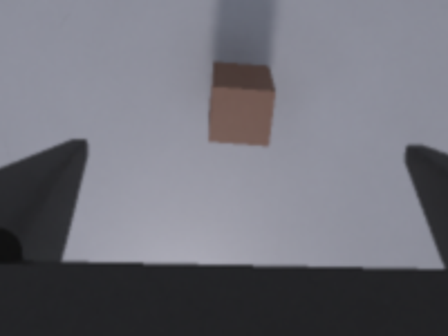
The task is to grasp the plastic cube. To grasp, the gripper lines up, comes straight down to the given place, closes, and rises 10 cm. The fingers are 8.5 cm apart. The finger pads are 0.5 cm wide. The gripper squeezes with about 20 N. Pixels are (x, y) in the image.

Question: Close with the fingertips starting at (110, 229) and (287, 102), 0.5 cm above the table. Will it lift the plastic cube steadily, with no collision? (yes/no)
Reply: no
